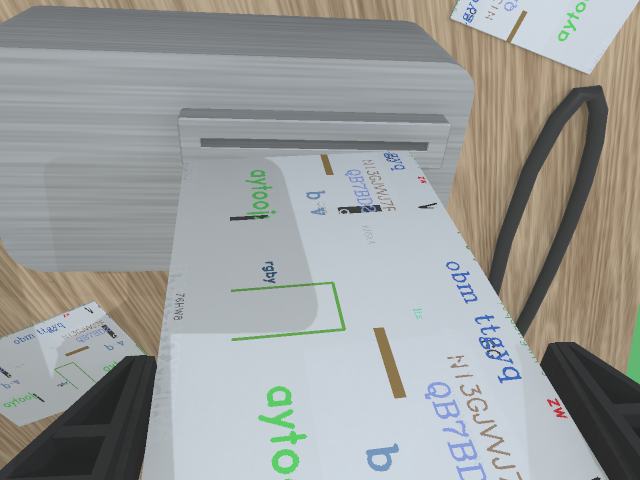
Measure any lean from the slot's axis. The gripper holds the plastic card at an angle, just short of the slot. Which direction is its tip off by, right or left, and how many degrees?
Left, 3 degrees
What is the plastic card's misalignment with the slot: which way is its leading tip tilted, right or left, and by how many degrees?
Left, 3 degrees
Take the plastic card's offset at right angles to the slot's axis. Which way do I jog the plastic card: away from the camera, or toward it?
toward
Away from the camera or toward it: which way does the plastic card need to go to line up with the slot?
toward
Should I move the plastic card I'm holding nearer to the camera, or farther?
I should move it nearer.
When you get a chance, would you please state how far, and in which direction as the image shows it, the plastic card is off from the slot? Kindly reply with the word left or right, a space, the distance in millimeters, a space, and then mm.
left 4.3 mm
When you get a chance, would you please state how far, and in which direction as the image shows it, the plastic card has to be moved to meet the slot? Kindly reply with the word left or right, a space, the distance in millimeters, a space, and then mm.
right 4.3 mm
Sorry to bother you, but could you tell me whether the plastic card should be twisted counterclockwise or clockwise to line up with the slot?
Clockwise
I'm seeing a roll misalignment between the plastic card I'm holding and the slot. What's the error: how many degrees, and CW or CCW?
2° CCW
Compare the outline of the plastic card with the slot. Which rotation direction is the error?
Counterclockwise
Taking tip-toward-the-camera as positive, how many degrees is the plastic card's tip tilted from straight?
3 degrees
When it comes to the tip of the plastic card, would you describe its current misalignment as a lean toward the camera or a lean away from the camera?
Toward
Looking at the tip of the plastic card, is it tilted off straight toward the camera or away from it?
Toward
